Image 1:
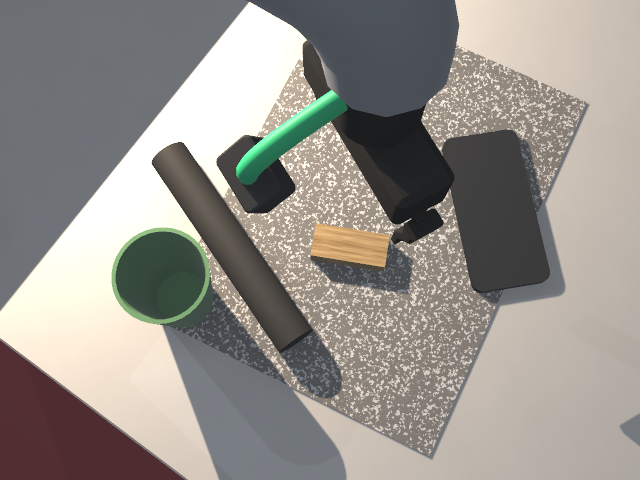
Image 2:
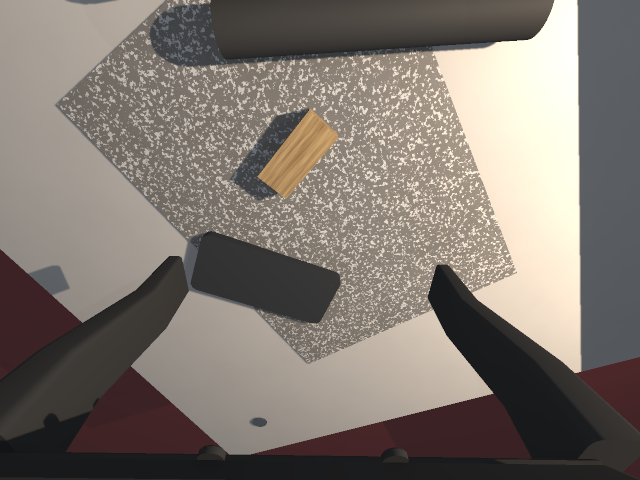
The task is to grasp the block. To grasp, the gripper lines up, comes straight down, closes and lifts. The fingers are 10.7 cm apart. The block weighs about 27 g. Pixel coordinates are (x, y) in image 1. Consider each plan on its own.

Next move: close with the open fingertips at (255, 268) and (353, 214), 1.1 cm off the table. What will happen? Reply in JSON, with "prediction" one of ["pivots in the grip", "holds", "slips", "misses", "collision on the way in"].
{"prediction": "collision on the way in"}

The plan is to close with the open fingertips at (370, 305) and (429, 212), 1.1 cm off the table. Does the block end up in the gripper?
No

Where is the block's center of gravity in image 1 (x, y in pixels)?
(349, 247)
